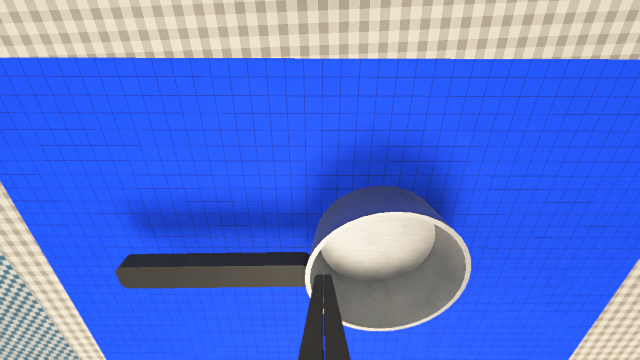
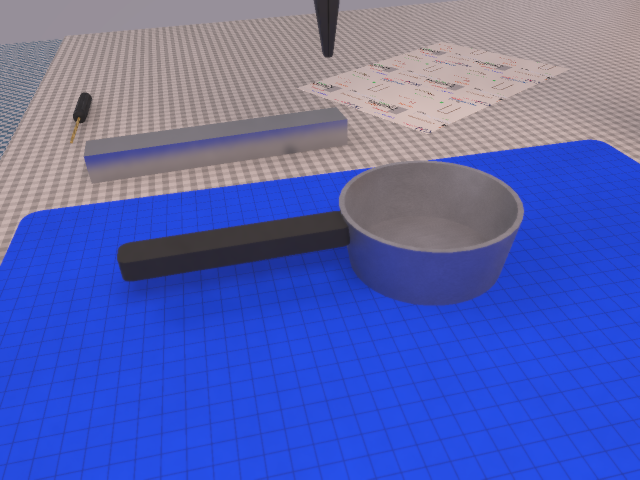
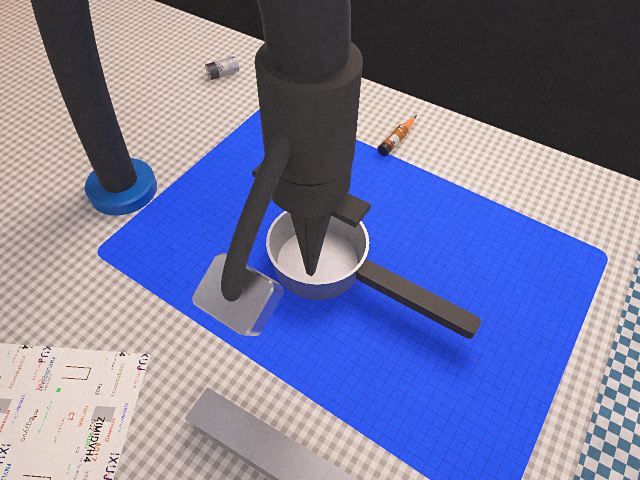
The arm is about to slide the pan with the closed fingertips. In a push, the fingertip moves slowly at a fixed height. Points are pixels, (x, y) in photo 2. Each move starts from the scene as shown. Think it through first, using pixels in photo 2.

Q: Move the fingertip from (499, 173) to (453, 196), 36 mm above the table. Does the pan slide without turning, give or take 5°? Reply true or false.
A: Center of mass: (408, 238)
Looking along the push, its line passes 2 mm left of the center of mass.
That leaves almost no lever to turn it.
Answer: true

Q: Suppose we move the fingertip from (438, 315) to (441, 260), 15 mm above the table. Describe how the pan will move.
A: Center of mass: (408, 238)
Looking along the push, its line passes 24 mm right of the center of mass.
Pushing on the right turns it counterclockwise.
Answer: It slides, and turns counterclockwise by about 20° (seen from above).

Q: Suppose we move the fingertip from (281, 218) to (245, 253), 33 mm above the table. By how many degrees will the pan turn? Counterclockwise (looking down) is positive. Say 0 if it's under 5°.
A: Center of mass: (408, 238)
Looking along the push, its line passes 80 mm right of the center of mass.
Pushing on the right turns it counterclockwise.
Answer: 11

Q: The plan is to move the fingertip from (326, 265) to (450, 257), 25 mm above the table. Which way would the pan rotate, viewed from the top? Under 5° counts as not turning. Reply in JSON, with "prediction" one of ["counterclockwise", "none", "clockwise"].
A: Center of mass: (408, 238)
Looking along the push, its line passes 34 mm right of the center of mass.
Pushing on the right turns it counterclockwise.
Answer: {"prediction": "counterclockwise"}

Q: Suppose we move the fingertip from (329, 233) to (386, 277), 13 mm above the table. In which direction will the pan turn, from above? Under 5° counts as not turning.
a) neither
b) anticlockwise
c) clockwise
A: Center of mass: (408, 238)
Looking along the push, its line passes 36 mm right of the center of mass.
Pushing on the right turns it counterclockwise.
Answer: b

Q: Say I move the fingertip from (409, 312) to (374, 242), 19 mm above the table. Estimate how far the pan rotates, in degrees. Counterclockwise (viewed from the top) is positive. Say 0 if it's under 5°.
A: Center of mass: (408, 238)
Looking along the push, its line passes 23 mm left of the center of mass.
Pushing on the left turns it clockwise.
Answer: -23

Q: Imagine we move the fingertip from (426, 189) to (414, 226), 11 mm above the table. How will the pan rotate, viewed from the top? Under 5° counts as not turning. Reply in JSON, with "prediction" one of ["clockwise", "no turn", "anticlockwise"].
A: Center of mass: (408, 238)
The line of the push goes through the center of mass.
That leaves almost no lever to turn it.
Answer: {"prediction": "no turn"}

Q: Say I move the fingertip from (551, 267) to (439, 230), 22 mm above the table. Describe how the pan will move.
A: Center of mass: (408, 238)
Looking along the push, its line passes 15 mm right of the center of mass.
Pushing on the right turns it counterclockwise.
Answer: It slides, and turns counterclockwise by about 15° (seen from above).
